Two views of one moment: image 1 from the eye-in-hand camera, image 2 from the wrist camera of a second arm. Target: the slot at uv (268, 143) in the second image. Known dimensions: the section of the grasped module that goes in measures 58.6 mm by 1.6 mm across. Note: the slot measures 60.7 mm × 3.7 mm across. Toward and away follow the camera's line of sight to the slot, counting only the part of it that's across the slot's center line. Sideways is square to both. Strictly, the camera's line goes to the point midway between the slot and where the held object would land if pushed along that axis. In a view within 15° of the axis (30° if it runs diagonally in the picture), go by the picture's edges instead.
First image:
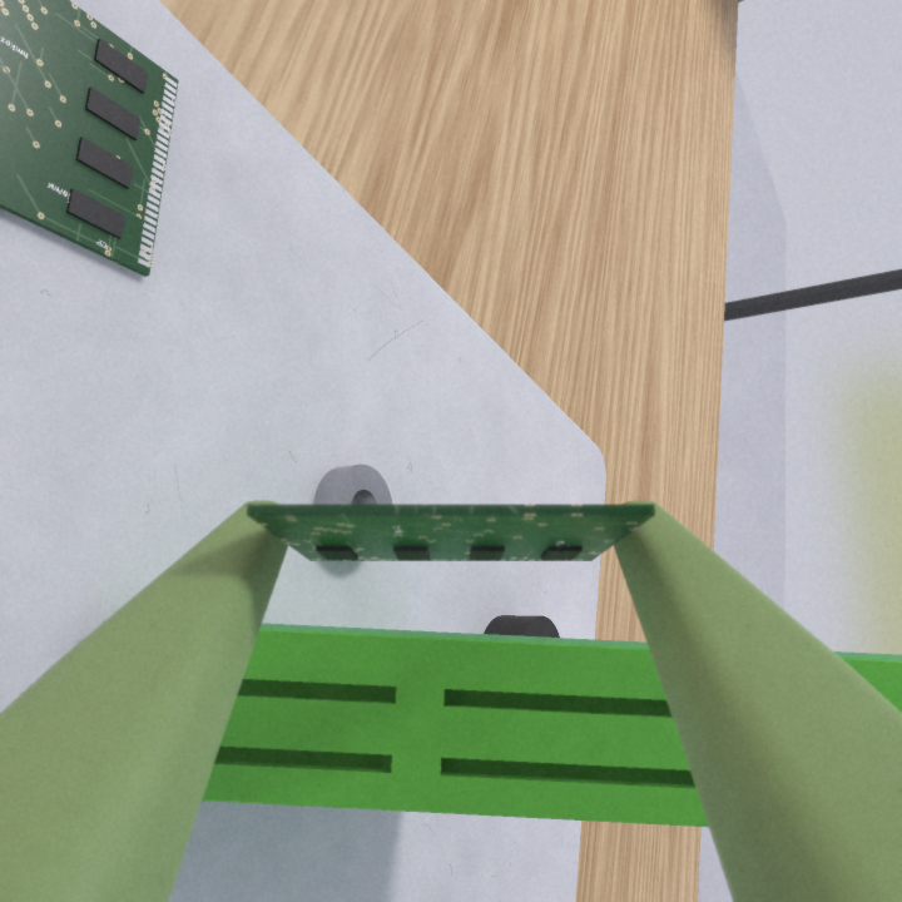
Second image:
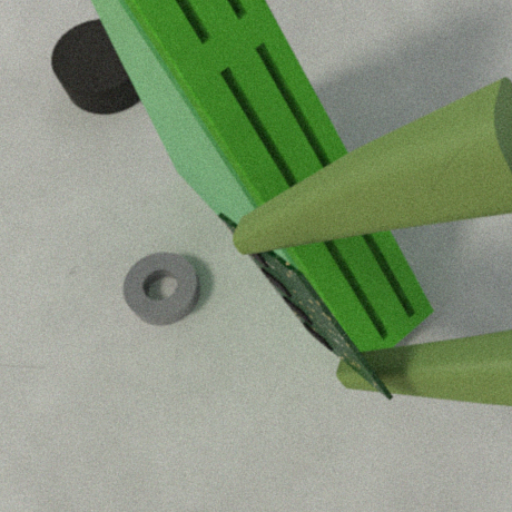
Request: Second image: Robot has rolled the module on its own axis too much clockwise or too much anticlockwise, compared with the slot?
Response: anticlockwise
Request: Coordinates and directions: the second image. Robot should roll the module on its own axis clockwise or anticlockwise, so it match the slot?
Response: clockwise
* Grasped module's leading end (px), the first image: [451, 557]
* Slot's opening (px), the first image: [581, 704]
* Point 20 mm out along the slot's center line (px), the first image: [597, 709]
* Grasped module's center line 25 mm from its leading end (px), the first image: [451, 540]
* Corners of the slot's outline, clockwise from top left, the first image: [444, 688], [719, 702], [720, 720], [443, 706]
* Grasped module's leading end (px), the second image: [266, 274]
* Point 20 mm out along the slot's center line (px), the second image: [295, 158]
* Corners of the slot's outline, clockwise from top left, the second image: [219, 72], [228, 66], [312, 205], [304, 212]
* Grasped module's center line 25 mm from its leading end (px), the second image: [300, 302]
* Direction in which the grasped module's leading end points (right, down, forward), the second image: [-0.59, -0.33, 0.73]
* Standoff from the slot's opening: 16.9 mm
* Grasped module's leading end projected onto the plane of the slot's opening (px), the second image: [245, 257]
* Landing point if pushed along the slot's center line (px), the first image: [451, 566]
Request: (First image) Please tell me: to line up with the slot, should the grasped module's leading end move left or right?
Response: Right
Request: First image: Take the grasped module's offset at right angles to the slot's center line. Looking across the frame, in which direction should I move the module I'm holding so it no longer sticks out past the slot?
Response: To the right.
